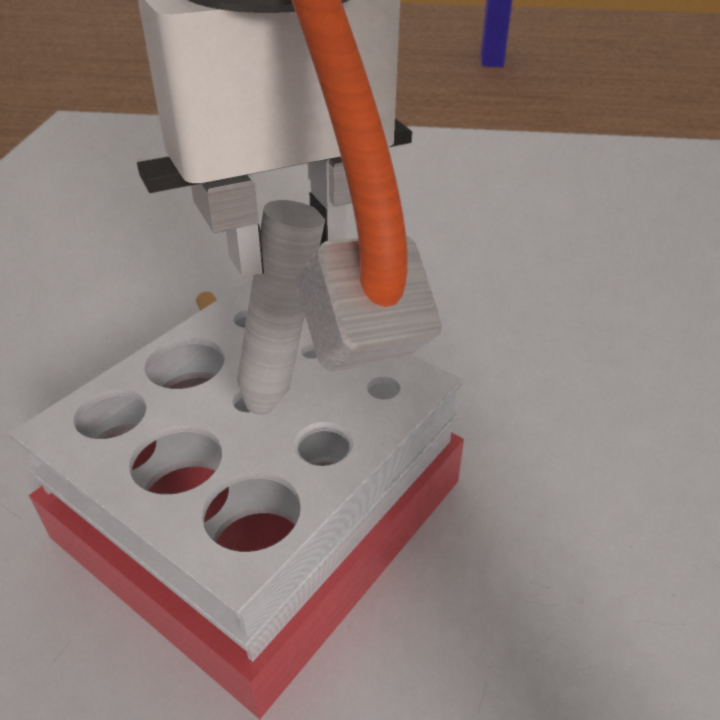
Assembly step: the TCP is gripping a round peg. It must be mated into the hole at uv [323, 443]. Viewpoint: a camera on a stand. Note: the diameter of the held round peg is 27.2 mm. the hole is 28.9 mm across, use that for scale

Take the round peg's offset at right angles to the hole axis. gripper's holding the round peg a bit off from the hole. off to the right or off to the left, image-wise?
to the left

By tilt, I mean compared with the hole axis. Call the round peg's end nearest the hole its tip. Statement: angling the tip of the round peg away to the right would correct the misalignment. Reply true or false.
true

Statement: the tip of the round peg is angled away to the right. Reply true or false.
false

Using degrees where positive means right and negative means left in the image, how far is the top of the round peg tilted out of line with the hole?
14°

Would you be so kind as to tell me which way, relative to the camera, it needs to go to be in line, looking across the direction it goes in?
Toward the camera

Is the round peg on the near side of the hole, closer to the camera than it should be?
No

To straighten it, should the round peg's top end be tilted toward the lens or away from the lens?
Toward the lens, 4 degrees.
